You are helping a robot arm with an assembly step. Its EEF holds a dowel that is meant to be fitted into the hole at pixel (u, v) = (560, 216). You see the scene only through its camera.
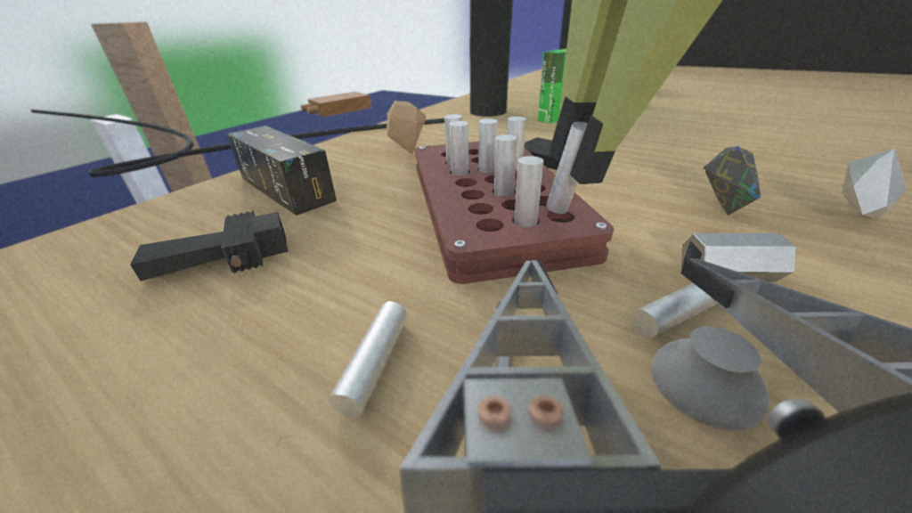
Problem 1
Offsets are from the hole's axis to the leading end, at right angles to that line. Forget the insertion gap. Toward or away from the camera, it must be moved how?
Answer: Toward the camera

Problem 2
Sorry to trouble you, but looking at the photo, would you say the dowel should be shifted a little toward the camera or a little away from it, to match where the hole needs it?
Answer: toward

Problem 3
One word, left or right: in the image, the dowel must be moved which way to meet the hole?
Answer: right

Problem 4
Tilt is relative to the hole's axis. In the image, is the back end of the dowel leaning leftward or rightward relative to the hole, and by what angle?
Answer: Rightward, 10.0°

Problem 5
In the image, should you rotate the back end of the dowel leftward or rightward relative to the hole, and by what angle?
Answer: Leftward, 10.0°

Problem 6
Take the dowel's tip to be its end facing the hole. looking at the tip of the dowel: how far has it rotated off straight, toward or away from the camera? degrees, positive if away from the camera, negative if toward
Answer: +5.4°

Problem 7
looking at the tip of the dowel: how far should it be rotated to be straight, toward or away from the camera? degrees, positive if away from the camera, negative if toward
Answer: -5.4°

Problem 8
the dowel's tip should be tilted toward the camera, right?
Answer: yes
